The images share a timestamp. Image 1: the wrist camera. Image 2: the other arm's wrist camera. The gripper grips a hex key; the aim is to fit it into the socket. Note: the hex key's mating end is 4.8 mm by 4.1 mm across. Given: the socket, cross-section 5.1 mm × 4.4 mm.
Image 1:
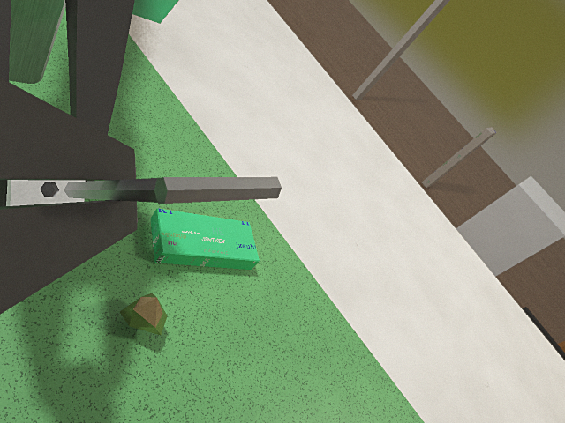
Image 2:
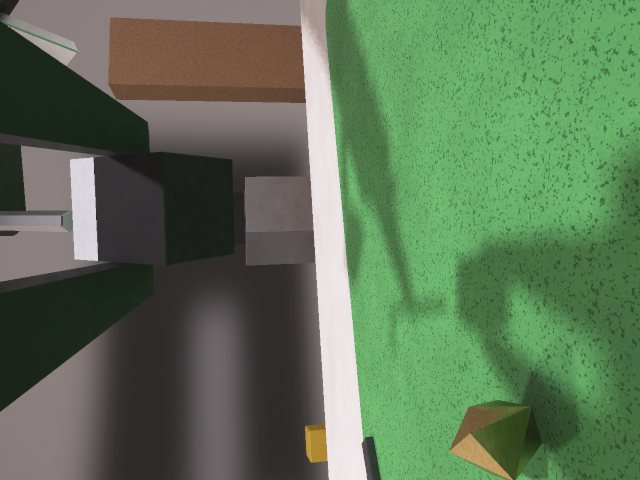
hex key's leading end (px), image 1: [73, 189]
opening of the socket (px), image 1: [49, 189]
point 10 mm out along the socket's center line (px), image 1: [58, 189]
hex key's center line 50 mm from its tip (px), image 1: [151, 190]
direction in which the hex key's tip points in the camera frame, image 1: [-0.66, -0.03, 0.76]
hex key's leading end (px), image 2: [70, 221]
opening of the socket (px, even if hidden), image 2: [113, 208]
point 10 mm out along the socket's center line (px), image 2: [81, 209]
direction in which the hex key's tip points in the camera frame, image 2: [0.88, 0.02, -0.47]
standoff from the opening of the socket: 13.8 mm
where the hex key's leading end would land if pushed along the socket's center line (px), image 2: [113, 221]
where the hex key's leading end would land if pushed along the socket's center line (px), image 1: [60, 189]
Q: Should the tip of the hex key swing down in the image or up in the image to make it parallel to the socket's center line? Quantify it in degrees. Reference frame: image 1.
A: 0°
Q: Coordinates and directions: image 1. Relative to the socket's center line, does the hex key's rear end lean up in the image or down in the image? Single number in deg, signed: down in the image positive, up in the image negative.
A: 0
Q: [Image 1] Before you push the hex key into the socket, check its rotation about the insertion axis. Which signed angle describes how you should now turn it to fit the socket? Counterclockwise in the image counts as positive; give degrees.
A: -5°
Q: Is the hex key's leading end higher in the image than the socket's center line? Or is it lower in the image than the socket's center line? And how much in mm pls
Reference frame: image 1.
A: lower, 0.1 mm
